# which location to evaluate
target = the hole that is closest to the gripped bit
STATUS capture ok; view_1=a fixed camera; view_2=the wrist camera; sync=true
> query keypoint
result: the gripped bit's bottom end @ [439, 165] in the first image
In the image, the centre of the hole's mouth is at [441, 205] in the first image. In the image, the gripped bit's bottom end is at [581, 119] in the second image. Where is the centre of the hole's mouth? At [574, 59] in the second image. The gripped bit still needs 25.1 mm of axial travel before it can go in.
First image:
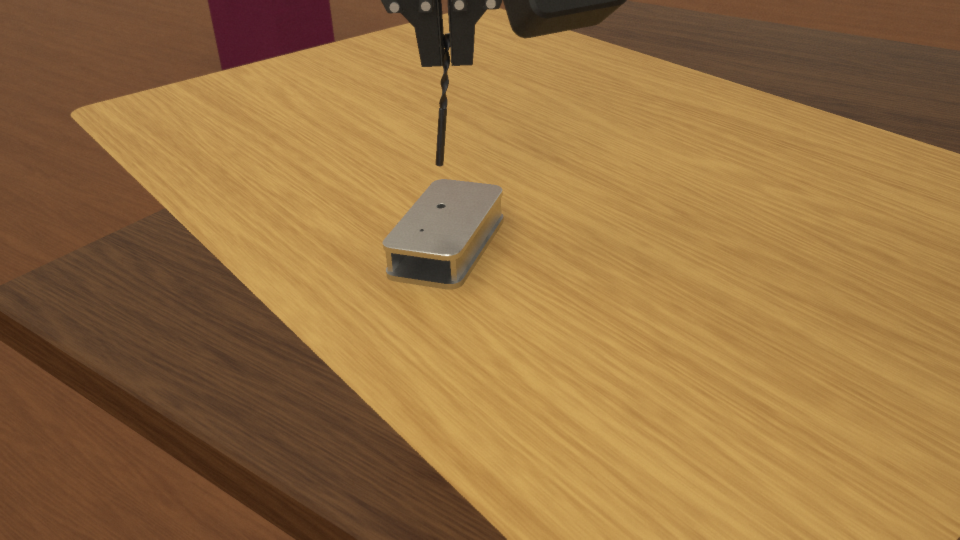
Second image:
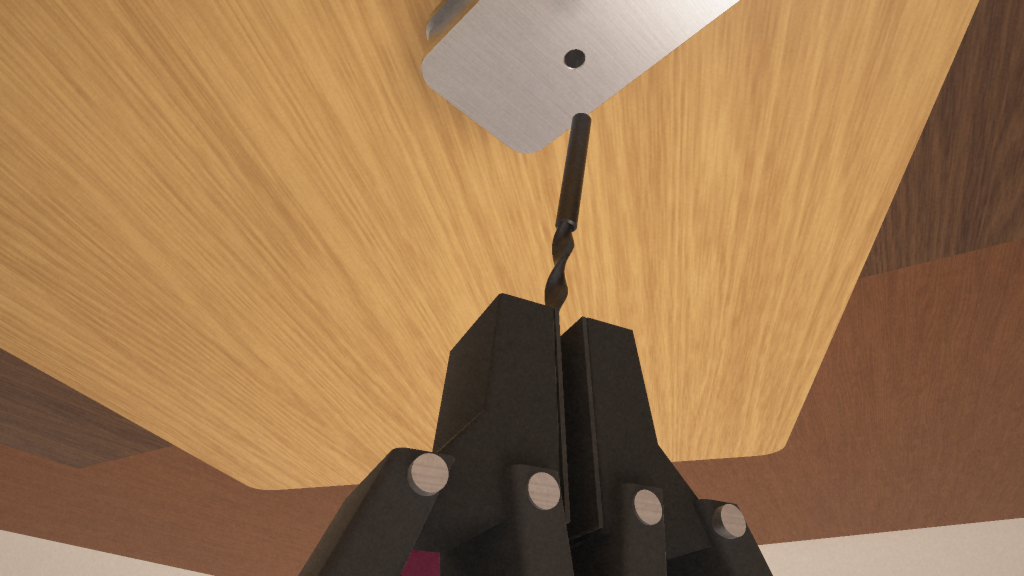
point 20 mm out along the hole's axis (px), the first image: [438, 172]
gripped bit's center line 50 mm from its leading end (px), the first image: [445, 71]
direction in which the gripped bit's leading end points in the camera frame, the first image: [-0.08, 0.91, 0.42]
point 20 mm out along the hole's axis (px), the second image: [580, 111]
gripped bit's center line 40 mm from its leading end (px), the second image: [560, 266]
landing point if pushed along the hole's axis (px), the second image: [574, 52]
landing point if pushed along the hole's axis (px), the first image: [442, 207]
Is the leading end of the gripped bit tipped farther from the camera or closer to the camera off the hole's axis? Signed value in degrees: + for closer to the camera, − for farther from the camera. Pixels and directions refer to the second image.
1.7
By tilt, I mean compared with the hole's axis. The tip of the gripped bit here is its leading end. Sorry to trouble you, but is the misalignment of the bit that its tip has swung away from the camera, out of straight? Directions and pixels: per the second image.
No
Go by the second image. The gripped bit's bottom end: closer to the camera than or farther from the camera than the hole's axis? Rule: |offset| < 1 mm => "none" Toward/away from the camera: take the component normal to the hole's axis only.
closer
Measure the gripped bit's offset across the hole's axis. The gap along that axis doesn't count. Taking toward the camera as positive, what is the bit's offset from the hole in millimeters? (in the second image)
1.8 mm
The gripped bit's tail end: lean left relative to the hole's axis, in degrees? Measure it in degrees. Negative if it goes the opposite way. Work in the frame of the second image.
9.9
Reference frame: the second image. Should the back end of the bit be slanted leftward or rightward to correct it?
It should be slanted rightward.
